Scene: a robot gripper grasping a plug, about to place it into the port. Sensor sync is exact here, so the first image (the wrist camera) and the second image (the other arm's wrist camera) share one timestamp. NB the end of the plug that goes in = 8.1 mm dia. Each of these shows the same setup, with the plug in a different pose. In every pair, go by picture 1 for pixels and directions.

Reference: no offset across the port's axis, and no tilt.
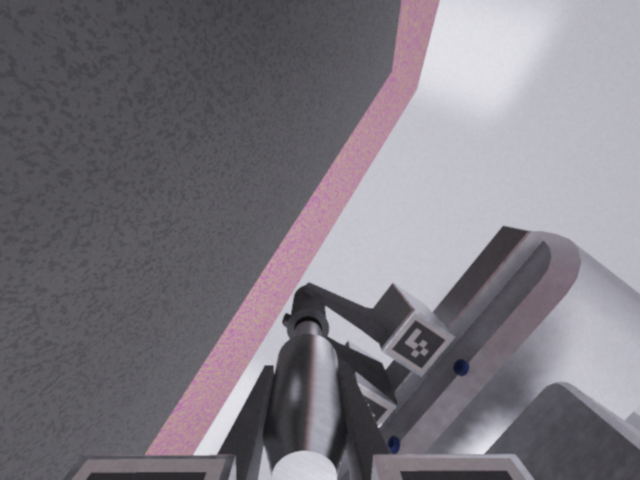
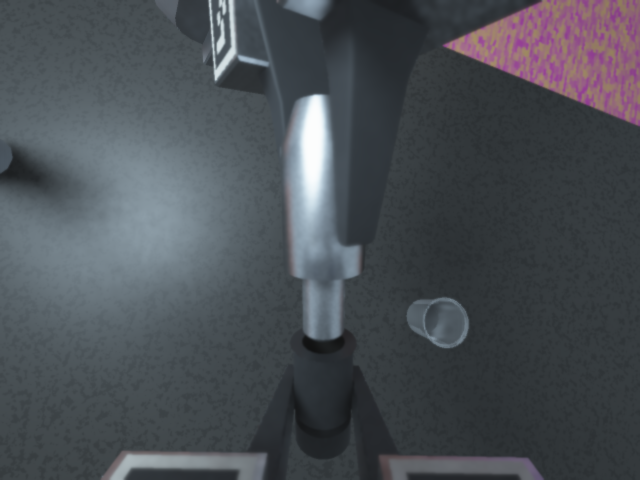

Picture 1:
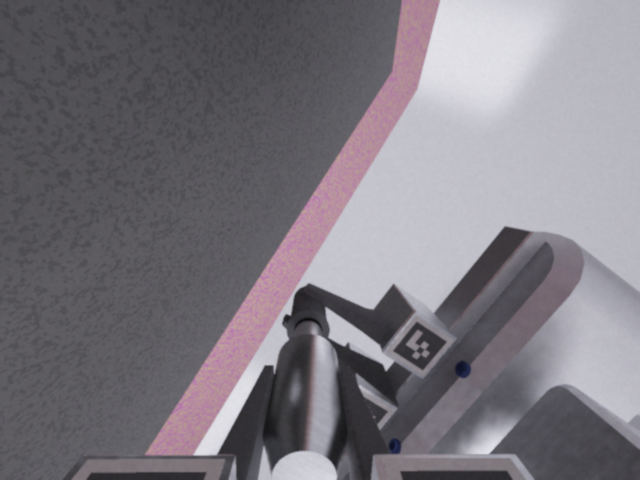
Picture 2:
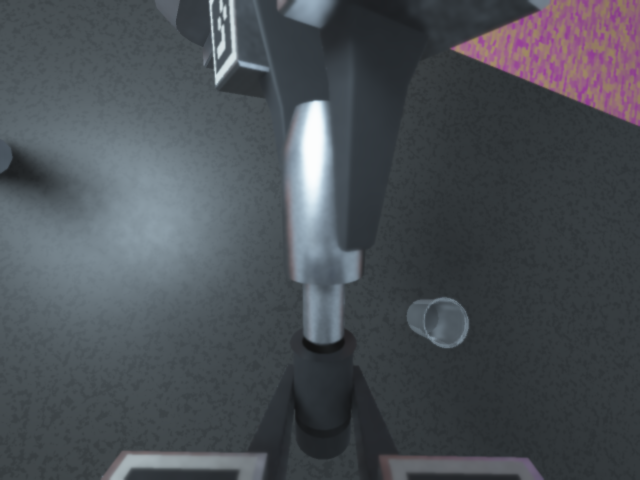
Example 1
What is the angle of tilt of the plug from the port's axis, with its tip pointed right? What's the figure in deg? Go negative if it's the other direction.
0
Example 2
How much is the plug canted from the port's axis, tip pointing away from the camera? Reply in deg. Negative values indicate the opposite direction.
0
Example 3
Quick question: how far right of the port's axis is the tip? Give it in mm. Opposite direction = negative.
0.0
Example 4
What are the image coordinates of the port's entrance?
[308, 330]
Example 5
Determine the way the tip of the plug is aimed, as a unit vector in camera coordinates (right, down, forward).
[-0.03, -0.20, 0.98]
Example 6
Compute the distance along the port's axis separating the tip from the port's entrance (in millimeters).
0.8 mm

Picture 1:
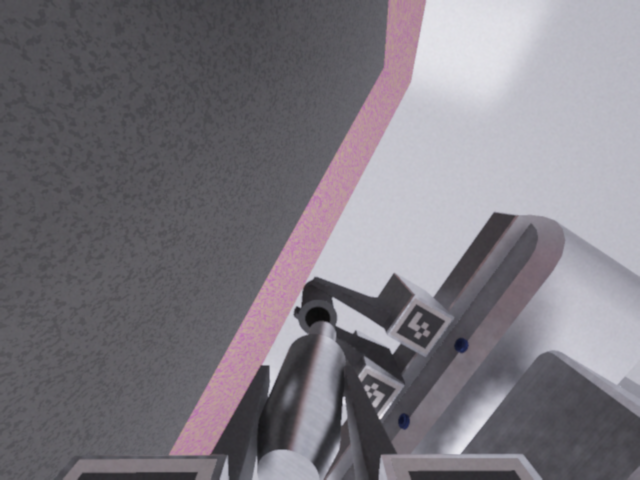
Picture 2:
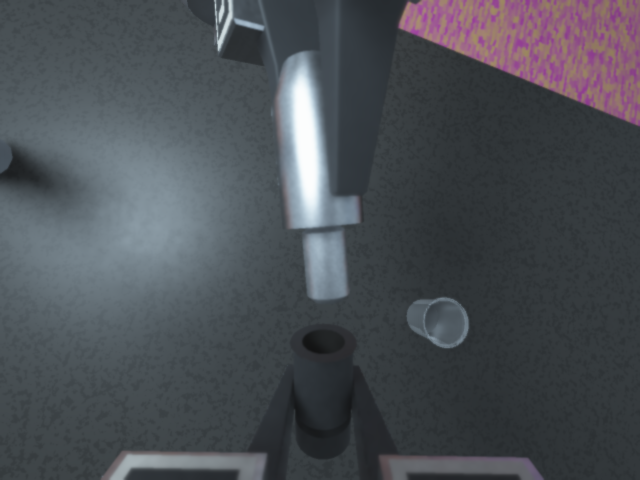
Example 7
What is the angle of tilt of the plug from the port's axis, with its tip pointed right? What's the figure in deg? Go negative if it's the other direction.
+10
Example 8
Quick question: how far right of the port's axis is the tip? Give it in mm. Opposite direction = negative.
+1.3
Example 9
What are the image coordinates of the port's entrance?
[317, 318]
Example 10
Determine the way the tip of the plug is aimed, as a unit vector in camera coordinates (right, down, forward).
[0.14, -0.20, 0.97]
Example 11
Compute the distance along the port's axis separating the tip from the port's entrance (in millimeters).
9.4 mm
